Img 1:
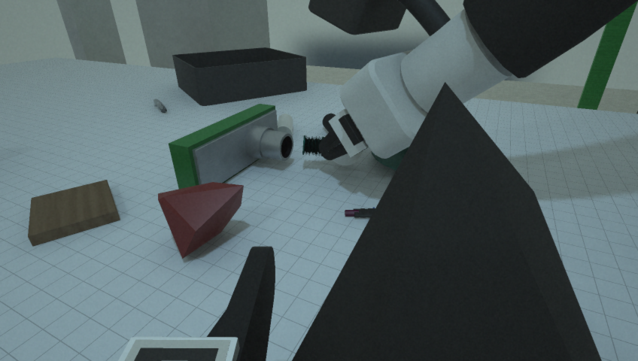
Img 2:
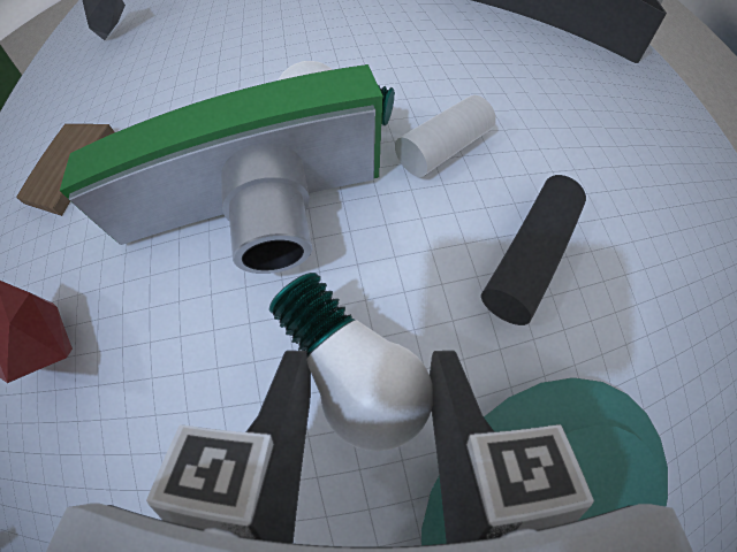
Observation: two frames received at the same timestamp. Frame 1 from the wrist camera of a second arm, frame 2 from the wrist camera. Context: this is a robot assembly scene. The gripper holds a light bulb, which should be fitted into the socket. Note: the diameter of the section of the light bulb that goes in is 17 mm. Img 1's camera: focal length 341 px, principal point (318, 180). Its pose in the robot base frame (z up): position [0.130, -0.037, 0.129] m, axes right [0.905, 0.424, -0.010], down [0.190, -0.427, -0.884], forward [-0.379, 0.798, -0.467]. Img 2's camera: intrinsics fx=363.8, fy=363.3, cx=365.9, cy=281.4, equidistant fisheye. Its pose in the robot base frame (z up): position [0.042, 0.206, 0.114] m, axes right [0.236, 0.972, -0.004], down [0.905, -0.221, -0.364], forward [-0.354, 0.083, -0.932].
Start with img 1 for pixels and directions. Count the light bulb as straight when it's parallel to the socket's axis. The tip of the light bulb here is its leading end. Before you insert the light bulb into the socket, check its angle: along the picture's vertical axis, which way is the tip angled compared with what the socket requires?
Down
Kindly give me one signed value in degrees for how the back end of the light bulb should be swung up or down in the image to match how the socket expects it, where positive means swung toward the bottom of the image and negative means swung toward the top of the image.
+5.5°
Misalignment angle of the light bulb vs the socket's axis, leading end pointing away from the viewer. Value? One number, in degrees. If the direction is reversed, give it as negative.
-26.1
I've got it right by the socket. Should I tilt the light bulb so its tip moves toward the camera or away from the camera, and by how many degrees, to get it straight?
Tip away from the camera, 26.1°
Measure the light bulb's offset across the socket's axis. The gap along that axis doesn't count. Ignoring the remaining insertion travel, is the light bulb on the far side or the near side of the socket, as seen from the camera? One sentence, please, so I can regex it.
It is on the far side.
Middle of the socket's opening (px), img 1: (286, 147)
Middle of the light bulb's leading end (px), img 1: (303, 145)
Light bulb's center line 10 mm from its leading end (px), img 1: (315, 146)
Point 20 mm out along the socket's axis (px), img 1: (308, 150)
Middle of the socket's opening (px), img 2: (272, 256)
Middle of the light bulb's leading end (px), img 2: (292, 291)
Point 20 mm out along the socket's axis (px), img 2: (283, 321)
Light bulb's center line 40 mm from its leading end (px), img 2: (389, 409)
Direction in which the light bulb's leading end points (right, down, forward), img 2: [-0.64, -0.75, 0.19]
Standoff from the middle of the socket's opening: 13.1 mm
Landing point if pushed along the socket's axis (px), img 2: (285, 249)
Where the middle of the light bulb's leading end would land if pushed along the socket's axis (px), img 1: (289, 142)
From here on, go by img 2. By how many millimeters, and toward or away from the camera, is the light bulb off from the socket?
2.9 mm toward the camera.
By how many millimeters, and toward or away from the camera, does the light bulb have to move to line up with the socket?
2.9 mm away from the camera.
